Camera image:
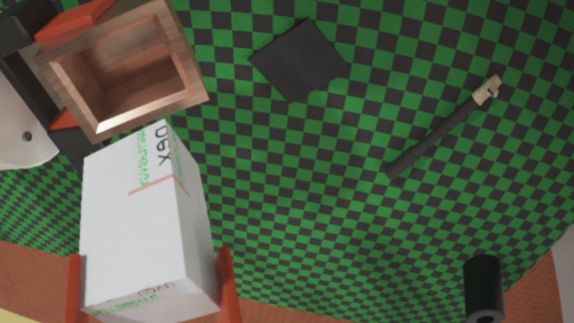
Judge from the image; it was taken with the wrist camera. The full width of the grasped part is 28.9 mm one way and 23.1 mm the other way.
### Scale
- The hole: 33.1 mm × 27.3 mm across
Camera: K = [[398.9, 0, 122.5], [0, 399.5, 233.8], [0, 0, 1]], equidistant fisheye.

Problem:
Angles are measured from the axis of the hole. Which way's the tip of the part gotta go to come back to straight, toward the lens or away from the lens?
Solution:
Away
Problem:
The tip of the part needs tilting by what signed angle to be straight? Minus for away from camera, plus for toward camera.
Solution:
-6.3°
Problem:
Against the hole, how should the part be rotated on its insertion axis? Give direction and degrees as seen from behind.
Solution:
Clockwise 6.1°
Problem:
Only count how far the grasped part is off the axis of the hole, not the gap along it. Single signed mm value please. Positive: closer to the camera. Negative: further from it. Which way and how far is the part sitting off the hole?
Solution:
-21
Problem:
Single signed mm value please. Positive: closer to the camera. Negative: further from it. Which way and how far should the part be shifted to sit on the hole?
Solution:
21
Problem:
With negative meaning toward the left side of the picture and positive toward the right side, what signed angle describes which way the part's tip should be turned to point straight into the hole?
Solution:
+2.7°
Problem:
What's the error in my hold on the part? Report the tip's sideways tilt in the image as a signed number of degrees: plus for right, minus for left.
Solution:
-2.7°
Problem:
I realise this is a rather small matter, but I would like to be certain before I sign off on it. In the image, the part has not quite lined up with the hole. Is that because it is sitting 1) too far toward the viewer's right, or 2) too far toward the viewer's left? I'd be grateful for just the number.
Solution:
1
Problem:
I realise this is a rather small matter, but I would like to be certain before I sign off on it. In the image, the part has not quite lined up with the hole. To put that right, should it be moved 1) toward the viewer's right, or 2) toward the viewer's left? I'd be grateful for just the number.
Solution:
2
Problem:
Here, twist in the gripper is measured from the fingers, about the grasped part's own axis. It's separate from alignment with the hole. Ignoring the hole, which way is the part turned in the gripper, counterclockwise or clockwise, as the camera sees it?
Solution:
It's turned counterclockwise in the gripper.
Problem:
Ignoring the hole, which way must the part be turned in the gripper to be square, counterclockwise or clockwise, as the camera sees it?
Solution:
It must be turned clockwise in the gripper.
